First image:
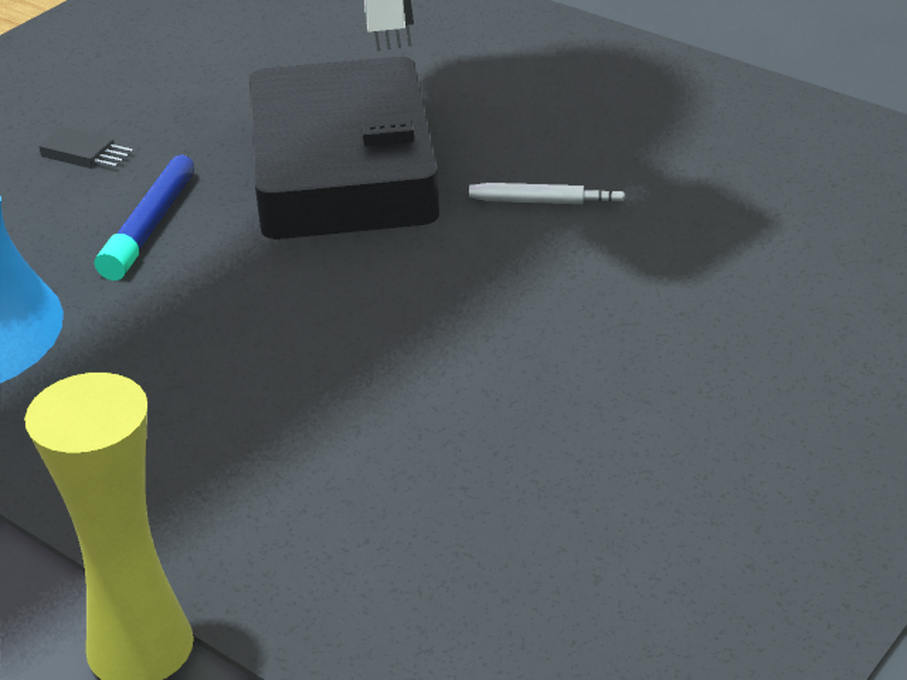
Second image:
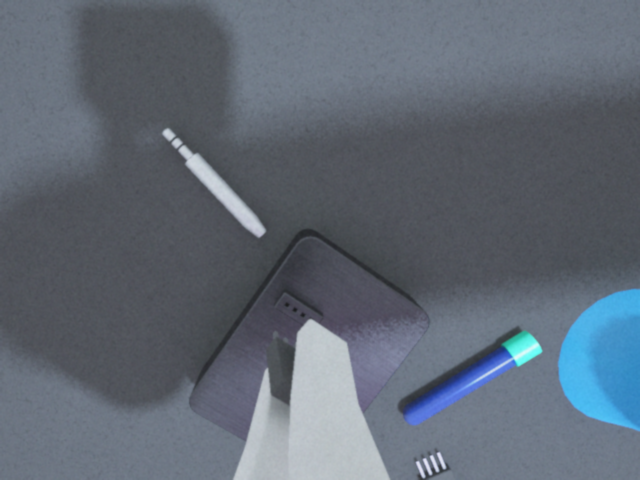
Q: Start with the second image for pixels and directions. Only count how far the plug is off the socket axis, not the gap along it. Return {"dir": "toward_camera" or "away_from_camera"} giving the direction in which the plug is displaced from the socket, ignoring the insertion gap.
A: {"dir": "toward_camera"}
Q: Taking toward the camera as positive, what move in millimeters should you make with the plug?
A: -2 mm
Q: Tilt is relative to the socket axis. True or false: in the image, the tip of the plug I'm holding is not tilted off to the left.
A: False
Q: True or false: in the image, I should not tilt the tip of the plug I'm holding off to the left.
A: True
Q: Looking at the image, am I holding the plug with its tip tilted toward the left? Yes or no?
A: Yes
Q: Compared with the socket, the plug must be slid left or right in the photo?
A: Right
